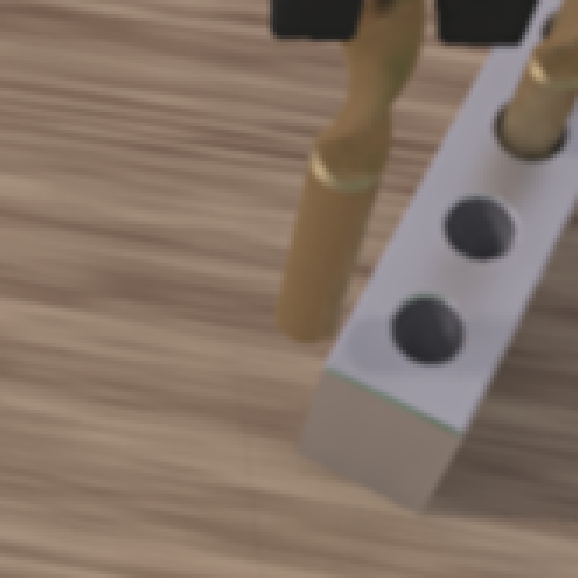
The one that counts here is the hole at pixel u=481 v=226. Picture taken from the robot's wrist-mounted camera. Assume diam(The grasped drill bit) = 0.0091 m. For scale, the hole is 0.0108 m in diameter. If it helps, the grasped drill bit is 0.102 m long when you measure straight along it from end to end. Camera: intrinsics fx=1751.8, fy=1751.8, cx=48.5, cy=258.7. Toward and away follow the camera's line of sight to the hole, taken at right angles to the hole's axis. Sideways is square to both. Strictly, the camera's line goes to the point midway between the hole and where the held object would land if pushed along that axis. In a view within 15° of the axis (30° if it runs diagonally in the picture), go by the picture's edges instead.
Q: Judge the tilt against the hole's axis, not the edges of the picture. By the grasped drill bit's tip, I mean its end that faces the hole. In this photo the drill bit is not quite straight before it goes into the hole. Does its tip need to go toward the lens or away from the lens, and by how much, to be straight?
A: Away from the lens, 2°
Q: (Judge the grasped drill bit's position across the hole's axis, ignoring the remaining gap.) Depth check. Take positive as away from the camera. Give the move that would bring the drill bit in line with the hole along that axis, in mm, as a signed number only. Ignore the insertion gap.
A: +28.4
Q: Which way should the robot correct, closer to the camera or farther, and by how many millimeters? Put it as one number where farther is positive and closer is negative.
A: +28.4 mm
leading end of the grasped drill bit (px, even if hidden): [306, 317]
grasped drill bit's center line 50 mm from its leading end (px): [354, 136]
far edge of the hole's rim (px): [491, 197]
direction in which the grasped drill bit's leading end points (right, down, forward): [0.02, 0.45, 0.89]
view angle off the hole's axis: 29°
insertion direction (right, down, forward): [0.03, 0.43, 0.90]
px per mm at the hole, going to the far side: 5.8
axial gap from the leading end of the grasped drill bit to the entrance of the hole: 9.5 mm
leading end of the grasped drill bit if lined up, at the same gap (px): [493, 197]
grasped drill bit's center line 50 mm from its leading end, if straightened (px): [351, 148]
